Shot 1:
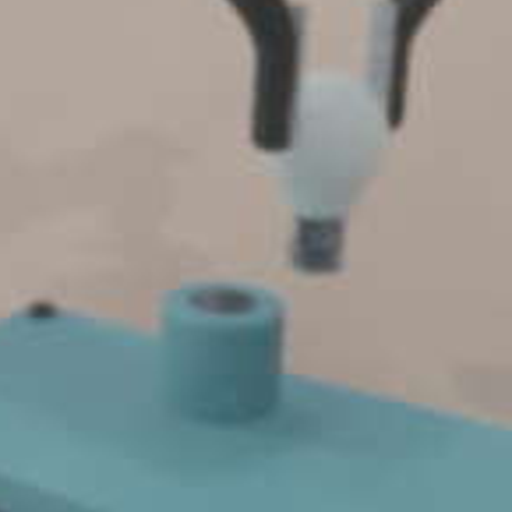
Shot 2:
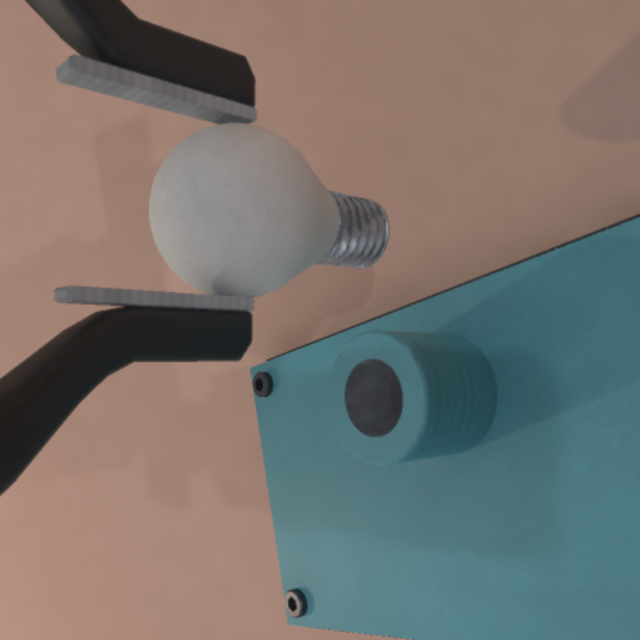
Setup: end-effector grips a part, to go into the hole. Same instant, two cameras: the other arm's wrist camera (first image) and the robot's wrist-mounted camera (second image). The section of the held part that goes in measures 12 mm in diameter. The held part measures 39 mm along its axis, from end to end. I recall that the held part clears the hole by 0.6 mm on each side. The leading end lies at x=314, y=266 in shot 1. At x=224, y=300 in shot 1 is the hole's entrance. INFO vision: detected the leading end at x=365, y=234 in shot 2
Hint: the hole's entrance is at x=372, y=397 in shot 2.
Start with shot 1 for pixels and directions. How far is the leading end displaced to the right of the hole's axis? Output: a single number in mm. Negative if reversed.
16.7

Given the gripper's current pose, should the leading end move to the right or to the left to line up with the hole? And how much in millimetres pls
Left, 16.7 mm

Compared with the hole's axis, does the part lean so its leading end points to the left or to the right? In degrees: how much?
0.0 degrees

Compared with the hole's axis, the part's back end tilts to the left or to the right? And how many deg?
0.0 degrees

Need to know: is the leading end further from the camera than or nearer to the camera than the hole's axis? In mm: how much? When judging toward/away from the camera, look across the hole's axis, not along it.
Further, 22.2 mm

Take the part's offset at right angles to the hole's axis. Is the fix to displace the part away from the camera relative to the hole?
No

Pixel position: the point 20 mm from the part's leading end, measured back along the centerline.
x=322, y=169

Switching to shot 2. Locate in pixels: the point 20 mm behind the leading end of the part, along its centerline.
x=273, y=219

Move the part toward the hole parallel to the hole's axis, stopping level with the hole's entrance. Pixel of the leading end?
x=365, y=234

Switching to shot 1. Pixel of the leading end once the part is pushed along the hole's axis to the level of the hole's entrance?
x=314, y=267

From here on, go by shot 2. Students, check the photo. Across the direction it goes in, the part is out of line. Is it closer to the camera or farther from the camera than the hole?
Farther

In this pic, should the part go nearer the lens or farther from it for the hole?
Nearer
